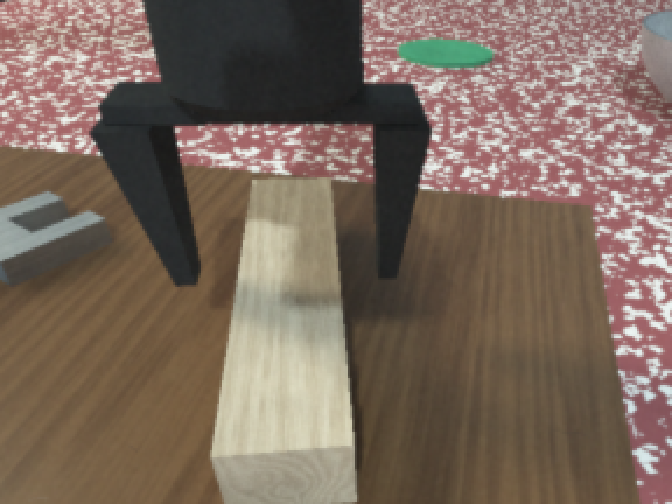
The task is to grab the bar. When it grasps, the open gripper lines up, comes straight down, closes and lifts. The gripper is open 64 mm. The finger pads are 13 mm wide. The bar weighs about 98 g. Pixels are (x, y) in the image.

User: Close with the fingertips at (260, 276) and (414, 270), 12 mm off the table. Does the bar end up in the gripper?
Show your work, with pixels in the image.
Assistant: Way in: a finger hits the bar at (241, 256).
Answer: No
